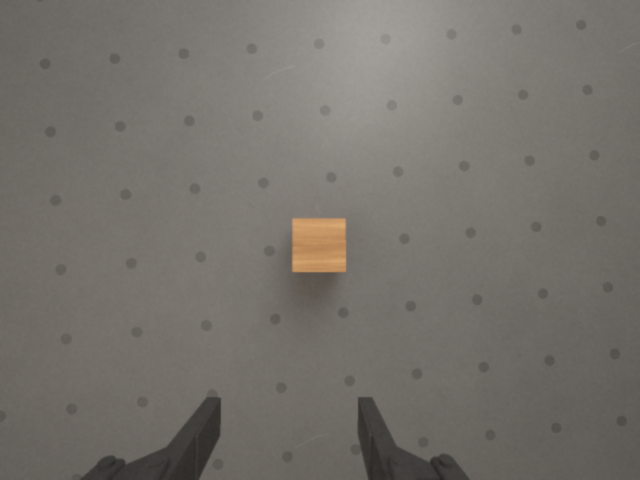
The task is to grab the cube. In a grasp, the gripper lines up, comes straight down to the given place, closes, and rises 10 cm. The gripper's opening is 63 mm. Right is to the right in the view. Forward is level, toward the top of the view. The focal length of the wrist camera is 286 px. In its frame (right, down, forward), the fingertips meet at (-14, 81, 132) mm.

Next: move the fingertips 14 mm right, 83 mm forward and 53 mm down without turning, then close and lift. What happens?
It's held firmly, and lifts cleanly.

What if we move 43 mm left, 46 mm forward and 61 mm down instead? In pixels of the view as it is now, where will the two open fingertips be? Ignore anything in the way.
(185, 293) and (280, 294)

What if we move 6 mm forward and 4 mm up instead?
(217, 407) and (358, 407)
